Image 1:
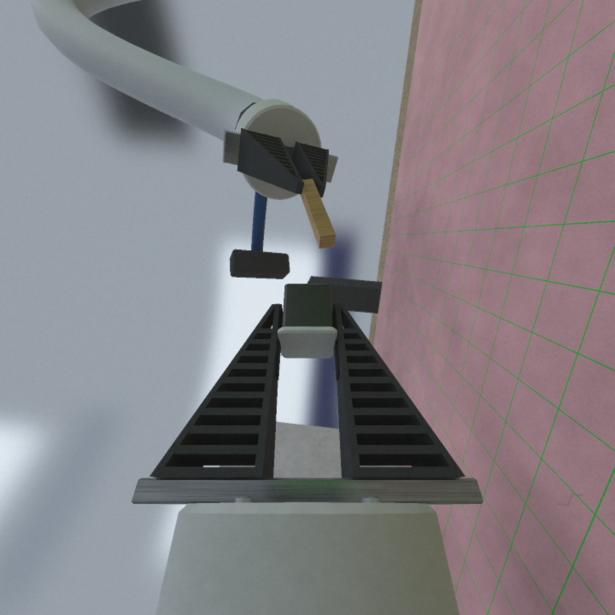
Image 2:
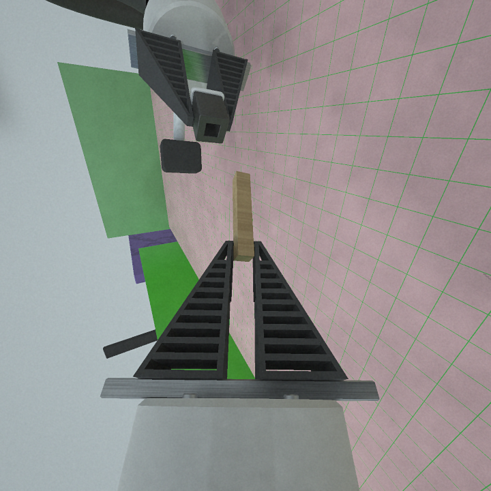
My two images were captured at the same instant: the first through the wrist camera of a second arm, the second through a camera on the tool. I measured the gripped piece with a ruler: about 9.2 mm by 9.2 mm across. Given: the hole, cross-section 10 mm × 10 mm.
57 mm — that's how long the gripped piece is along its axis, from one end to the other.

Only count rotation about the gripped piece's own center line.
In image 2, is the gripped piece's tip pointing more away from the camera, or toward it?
away
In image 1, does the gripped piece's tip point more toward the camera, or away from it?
toward
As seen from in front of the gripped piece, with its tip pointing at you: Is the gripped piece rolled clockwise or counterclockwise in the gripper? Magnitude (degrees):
18 degrees counterclockwise
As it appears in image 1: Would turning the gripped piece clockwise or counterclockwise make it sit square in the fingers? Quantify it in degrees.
18 degrees clockwise
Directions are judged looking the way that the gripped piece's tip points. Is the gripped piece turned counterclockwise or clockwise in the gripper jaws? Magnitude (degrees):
18 degrees clockwise
